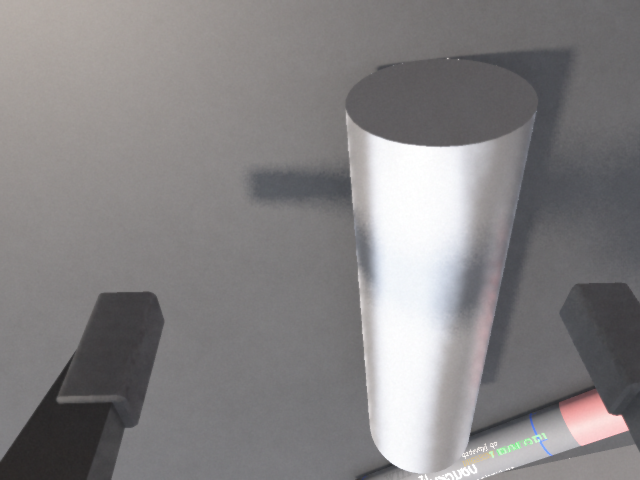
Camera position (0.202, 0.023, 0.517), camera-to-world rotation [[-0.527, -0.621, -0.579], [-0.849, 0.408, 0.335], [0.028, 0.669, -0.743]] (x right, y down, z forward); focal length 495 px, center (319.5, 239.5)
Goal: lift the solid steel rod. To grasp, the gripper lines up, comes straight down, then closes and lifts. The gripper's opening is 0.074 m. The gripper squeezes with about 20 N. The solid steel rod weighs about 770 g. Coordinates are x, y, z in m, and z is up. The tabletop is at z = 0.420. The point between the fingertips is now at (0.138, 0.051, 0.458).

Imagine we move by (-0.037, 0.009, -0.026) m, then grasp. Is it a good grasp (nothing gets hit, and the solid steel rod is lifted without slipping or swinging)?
Yes

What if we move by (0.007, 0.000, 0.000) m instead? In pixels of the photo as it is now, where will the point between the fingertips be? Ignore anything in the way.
(345, 281)

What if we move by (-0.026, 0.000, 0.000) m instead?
(422, 369)

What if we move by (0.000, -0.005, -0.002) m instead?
(387, 283)

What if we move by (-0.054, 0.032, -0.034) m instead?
(347, 351)
